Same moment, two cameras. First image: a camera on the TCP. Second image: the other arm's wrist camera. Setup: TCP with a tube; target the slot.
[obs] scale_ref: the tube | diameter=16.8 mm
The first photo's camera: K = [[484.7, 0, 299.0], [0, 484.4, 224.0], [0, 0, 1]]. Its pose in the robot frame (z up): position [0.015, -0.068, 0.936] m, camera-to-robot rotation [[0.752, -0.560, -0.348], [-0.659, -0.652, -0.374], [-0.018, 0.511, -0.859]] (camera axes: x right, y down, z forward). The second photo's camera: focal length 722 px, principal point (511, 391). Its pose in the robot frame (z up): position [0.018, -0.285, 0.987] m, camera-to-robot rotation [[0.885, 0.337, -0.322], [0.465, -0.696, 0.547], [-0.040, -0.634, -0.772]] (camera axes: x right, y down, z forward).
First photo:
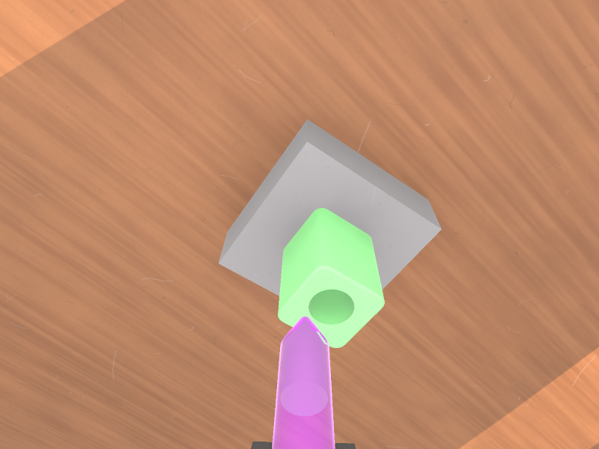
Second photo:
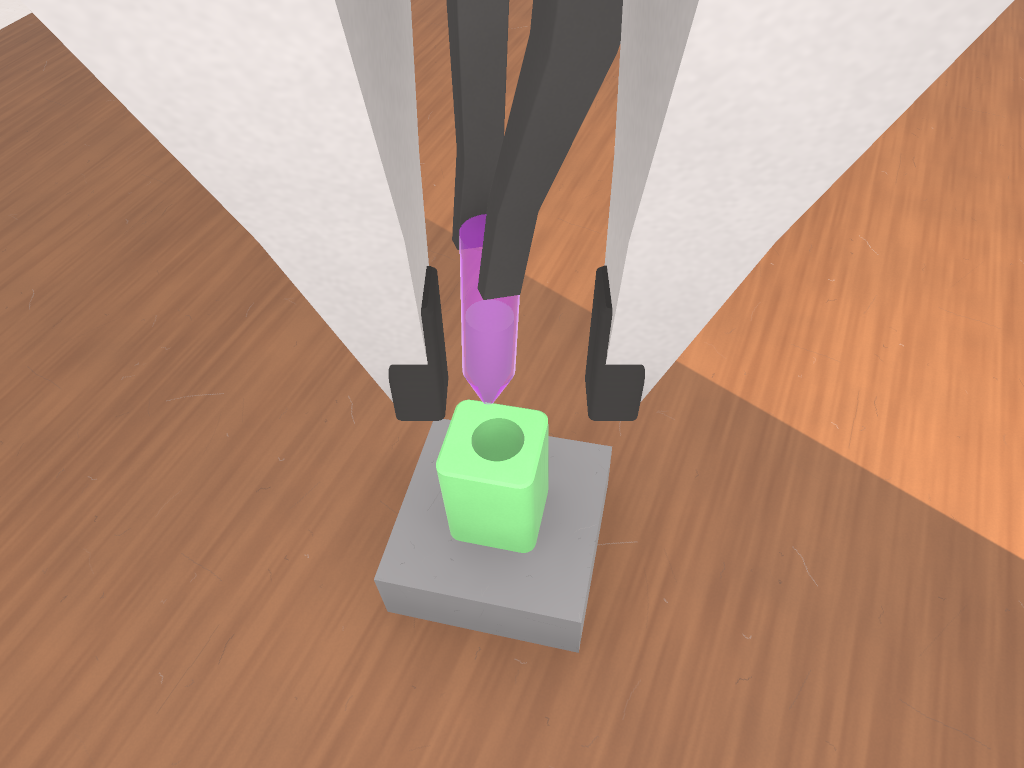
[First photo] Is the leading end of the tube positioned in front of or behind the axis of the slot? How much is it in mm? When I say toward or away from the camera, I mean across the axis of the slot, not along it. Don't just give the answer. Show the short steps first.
The first photo: tip at (305, 321), slot at (331, 307)
The second photo: tip at (488, 399), slot at (497, 439)
Let g be the gap along the axis, d the offset away from the first photo's camera, and s the offset to the right in the first photo
s ≈ -10.1 mm
In the first photo it looks 4.5 mm out along the axis: 0.65 g + 0.76 d + 0.03 s = 4.5
In the second photo it looks -1.9 mm across the axis (right is positive): -0.95 d + 0.31 s = -1.9
Solving: g = 8.9 mm, d = -1.3 mm
=> 1.3 mm in front

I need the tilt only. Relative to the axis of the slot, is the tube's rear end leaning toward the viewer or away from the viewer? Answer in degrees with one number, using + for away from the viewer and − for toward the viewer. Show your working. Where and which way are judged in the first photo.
If it were straight, the tube would be seen about 42° from end-on
It's seen about 37° from end-on
Its rear end leans 42 - 37 = 5° toward the viewer, so its tip points away from the viewer
=> -5

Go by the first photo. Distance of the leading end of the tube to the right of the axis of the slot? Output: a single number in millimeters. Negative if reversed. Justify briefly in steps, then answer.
Tip at (305, 321), slot at (331, 307)
Gap along the axis ≈ 8.9 mm
Pushed straight in, it lands at (305, 305)
Its miss has a component of 26.1 px to the left
Scale that way ≈ 2.6 px/mm
Offset = 26.1 / 2.6 = 10.0 mm
=> -10.0

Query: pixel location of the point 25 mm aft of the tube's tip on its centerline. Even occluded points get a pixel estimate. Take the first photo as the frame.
(304, 368)

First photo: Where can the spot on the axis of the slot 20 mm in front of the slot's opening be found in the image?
(333, 345)

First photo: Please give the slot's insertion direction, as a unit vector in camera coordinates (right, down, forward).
[0.02, -0.51, 0.86]

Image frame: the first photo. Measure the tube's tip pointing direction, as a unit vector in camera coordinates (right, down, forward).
[0.02, -0.44, 0.90]

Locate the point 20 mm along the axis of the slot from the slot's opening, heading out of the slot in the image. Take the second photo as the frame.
(494, 401)

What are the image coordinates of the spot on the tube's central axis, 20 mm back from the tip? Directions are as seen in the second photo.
(489, 358)

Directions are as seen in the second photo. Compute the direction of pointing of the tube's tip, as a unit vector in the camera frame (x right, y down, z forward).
[-0.04, 0.66, 0.75]

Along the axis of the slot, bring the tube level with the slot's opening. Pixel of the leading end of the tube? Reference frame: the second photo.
(489, 416)

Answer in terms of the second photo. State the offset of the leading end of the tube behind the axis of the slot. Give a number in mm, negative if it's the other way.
10.0
